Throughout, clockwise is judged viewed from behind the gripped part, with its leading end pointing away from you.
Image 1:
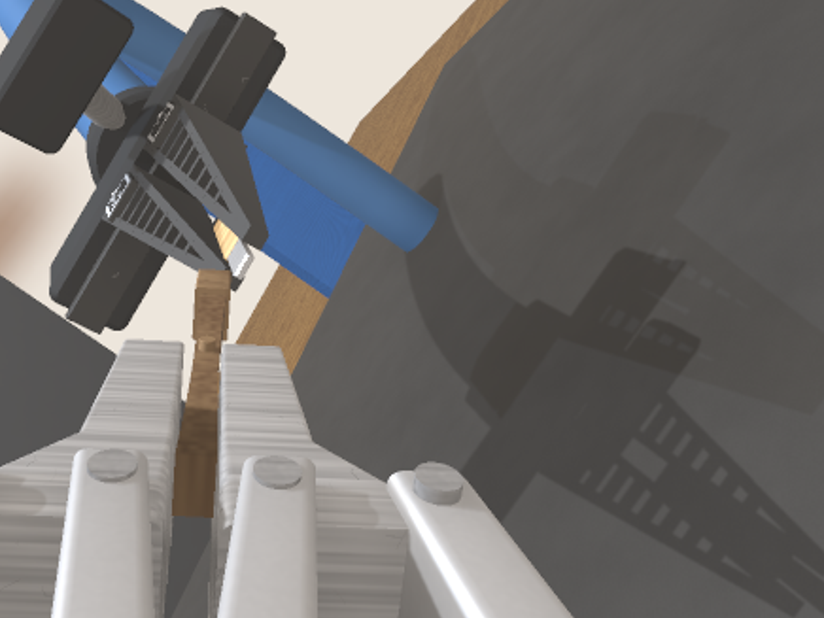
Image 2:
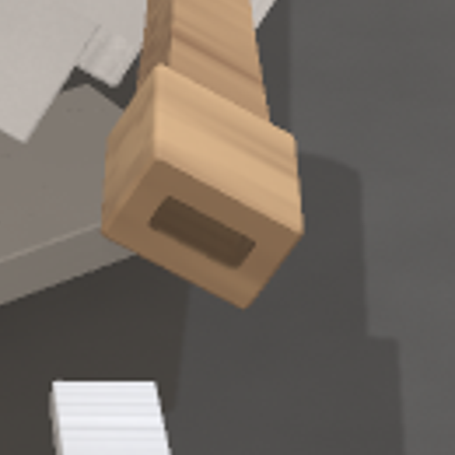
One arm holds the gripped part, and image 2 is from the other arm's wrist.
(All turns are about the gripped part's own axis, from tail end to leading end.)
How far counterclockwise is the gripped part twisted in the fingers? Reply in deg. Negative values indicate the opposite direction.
0
